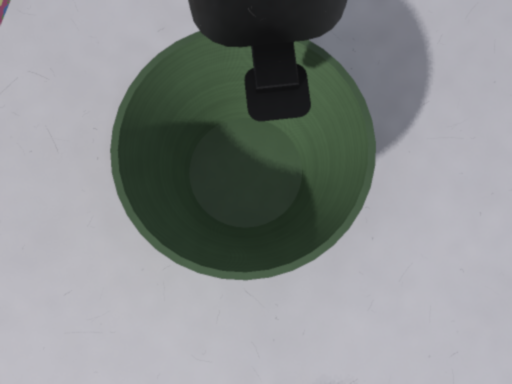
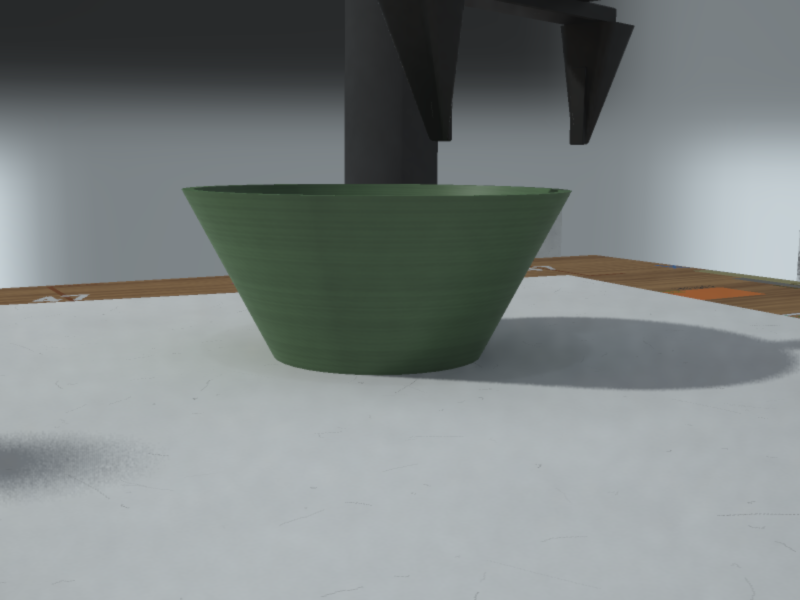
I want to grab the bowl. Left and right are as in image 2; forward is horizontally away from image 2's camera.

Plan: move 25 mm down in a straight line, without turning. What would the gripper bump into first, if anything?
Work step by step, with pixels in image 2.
Path of the gripper's tip: (515, 143) to (514, 215)
Height above the table: 68 mm to 43 mm
Nothing is in the way.
Answer: Nothing
